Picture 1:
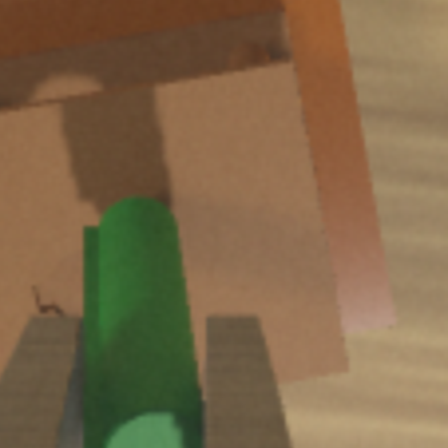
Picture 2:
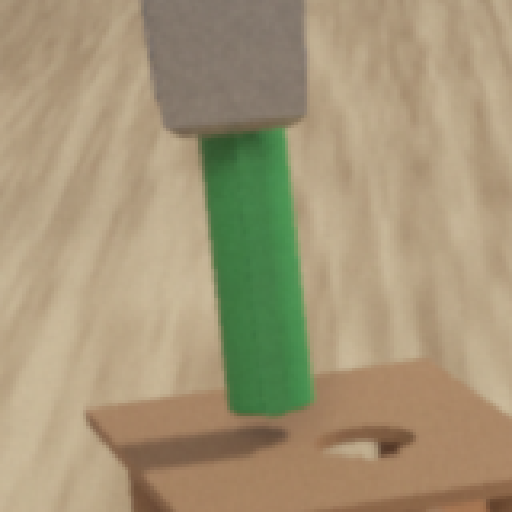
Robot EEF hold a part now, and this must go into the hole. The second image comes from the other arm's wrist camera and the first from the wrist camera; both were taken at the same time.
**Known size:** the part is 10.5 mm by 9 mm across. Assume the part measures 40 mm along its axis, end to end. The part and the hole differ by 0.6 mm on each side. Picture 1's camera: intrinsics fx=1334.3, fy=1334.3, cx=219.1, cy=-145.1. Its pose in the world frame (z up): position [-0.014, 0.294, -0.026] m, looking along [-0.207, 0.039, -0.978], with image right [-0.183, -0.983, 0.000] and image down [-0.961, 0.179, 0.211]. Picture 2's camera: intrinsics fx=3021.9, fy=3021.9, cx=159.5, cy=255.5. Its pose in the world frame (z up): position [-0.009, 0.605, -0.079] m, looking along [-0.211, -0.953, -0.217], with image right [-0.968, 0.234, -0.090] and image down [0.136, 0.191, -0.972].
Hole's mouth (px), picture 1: (92, 290)
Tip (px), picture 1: (137, 232)
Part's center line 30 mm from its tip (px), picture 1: (150, 390)
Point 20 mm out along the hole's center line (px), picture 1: (73, 396)
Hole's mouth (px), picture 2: (364, 440)
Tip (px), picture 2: (271, 407)
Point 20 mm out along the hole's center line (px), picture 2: (349, 246)
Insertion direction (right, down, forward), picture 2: [0.09, 0.97, 0.22]
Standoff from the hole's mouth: 3 mm
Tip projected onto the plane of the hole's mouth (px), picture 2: (274, 434)
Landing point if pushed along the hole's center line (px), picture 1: (138, 220)
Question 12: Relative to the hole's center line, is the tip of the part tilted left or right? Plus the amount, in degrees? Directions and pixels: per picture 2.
Right, 1°
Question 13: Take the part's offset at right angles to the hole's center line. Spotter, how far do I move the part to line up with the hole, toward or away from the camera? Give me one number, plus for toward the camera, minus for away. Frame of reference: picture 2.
+5 mm
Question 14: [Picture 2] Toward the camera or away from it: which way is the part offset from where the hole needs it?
Away
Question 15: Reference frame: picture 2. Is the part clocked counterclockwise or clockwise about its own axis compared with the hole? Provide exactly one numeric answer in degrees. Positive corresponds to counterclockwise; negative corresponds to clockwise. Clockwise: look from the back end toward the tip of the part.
-11
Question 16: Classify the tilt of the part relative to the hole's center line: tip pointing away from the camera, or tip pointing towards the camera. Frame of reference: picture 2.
Towards
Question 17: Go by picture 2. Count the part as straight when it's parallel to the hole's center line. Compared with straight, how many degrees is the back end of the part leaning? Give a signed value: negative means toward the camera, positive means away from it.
+6°
